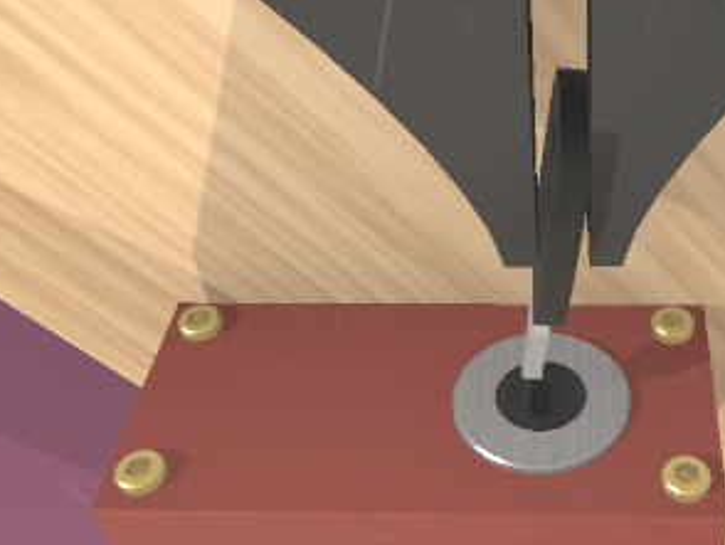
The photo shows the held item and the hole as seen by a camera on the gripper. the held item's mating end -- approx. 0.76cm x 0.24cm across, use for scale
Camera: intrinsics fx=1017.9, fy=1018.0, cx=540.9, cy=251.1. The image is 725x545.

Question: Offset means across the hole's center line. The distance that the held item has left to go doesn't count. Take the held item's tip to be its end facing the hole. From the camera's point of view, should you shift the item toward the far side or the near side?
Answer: The far side

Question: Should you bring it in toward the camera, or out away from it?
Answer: Out away from it

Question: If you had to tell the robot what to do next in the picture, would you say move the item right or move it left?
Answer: I'd say move it right.

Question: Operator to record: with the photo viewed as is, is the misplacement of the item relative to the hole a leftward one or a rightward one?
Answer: Leftward

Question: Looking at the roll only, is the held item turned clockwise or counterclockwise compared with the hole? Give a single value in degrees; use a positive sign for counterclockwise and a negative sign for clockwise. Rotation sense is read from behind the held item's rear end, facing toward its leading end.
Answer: 1.6

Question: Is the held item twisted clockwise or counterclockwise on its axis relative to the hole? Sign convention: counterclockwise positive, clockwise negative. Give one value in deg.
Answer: 1.6

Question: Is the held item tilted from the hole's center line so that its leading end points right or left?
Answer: left

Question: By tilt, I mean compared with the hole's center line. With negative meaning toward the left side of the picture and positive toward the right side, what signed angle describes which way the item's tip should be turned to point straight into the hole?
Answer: +8.3°

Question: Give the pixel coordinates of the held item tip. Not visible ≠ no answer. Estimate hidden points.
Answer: (530, 372)

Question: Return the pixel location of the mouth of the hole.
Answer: (540, 395)

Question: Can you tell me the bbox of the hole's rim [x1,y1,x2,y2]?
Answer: [530, 374, 551, 416]

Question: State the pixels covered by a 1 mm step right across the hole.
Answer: 6.8

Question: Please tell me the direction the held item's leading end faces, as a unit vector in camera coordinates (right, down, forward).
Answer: [-0.12, 0.74, 0.66]

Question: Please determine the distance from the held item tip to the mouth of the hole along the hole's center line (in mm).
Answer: 7.8 mm

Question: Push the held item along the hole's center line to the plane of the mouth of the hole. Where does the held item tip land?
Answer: (532, 408)
